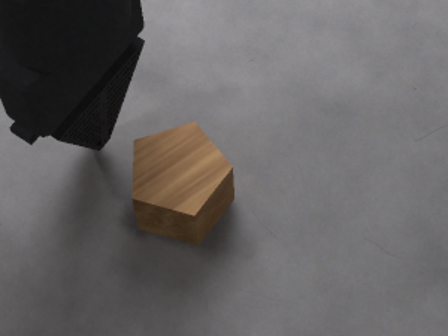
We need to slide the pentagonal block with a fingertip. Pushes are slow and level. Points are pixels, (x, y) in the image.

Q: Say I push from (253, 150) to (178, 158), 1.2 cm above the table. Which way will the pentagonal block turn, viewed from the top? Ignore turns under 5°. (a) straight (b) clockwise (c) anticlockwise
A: c
